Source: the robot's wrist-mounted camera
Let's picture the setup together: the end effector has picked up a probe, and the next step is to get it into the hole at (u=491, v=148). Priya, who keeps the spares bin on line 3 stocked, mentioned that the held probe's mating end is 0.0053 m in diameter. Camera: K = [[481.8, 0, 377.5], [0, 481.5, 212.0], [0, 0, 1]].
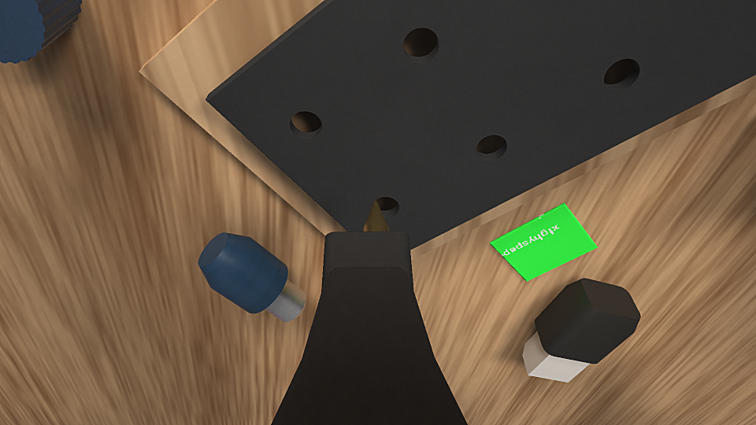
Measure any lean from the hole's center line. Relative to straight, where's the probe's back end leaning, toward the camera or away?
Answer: It's leaning away from the camera.
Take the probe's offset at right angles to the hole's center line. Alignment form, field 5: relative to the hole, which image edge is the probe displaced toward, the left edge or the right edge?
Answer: Left edge
